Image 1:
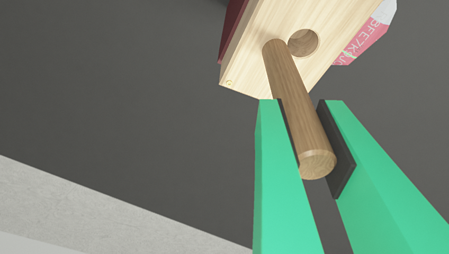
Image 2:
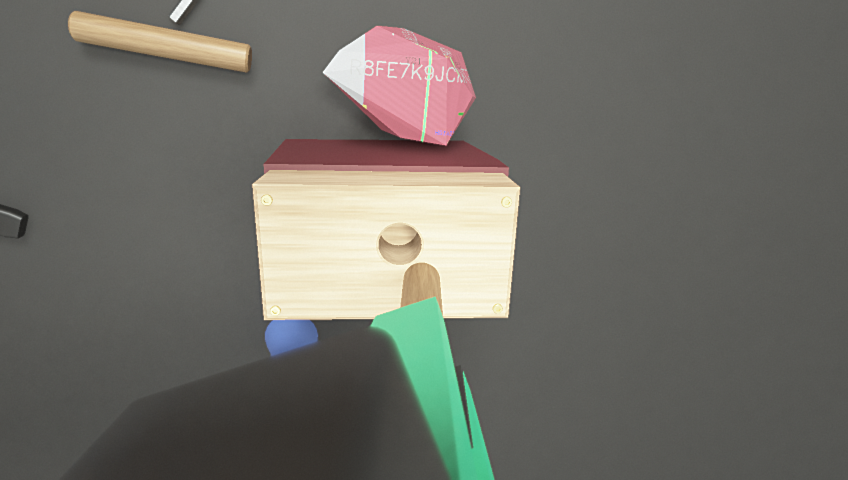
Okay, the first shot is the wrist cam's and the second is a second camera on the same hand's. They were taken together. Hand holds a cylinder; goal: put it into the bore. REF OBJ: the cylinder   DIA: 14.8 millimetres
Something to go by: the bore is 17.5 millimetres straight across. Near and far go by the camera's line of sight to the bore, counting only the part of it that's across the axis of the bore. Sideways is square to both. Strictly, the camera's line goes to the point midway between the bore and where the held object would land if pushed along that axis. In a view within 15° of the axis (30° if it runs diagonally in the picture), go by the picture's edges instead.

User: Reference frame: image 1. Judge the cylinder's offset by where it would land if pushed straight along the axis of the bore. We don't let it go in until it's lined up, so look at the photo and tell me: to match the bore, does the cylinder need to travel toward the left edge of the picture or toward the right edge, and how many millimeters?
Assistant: Toward the right edge, 15.9 mm
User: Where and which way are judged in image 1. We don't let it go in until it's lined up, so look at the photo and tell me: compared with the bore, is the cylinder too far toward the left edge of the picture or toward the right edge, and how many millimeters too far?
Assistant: Toward the left edge, 15.9 mm
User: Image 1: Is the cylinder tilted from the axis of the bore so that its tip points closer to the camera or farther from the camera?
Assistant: Farther
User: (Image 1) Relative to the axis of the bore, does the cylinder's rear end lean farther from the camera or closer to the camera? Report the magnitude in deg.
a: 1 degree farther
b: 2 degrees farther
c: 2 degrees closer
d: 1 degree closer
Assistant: c
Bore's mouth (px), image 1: (302, 44)
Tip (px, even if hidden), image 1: (274, 50)
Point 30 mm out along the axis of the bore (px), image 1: (312, 73)
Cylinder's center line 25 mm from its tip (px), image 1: (281, 71)
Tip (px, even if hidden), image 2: (421, 278)
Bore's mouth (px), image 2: (400, 245)
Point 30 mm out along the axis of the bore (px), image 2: (402, 274)
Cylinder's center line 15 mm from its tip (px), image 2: (421, 293)
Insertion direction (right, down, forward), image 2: [-0.07, -0.32, 0.94]
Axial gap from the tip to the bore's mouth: 1.9 mm
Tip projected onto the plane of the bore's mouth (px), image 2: (421, 276)
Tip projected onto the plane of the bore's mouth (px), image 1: (274, 48)
